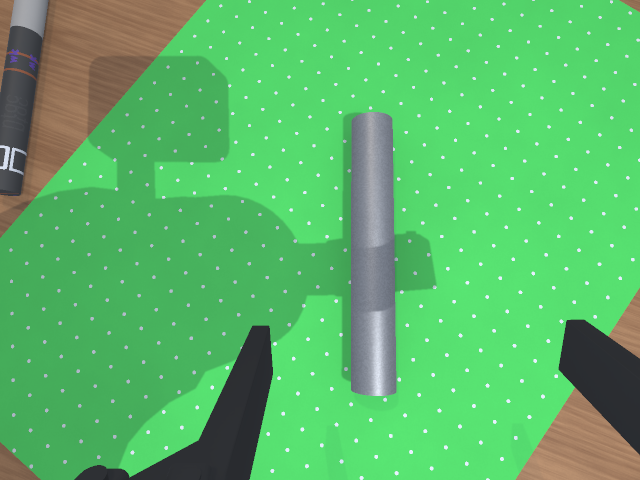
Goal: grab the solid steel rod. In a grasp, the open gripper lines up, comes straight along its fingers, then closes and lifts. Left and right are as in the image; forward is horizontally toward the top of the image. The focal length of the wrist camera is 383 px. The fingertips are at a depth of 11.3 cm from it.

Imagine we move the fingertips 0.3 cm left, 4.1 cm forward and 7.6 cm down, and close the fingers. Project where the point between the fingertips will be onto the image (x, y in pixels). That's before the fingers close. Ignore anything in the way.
(375, 243)

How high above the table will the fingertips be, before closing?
2.4 cm

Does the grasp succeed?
No.

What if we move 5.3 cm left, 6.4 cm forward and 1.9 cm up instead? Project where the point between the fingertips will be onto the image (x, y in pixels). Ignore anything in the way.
(227, 115)

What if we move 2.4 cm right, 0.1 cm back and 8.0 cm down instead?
(428, 328)
